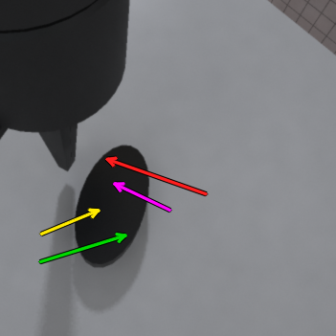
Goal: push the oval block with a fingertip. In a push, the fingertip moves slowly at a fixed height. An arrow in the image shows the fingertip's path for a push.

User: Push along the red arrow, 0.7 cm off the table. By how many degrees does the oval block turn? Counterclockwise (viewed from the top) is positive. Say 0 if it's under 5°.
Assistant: 37
